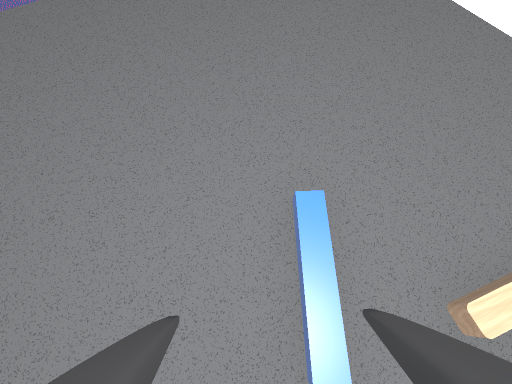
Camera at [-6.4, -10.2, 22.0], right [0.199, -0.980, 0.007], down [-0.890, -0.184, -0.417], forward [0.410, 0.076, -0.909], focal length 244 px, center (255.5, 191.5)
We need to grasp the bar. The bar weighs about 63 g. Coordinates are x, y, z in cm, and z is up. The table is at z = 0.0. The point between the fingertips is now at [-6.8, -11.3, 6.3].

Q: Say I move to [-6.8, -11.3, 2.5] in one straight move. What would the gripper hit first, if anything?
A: Nothing

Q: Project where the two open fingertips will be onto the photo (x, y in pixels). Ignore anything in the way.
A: [194, 315] and [341, 310]

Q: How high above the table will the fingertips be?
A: 2.5 cm

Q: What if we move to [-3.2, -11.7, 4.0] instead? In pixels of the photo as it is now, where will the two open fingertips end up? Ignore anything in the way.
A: [210, 262] and [356, 258]
